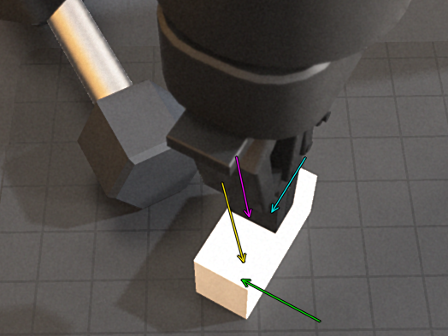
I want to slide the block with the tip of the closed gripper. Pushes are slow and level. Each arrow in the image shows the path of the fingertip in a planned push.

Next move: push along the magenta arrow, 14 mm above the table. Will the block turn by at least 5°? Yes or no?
Yes
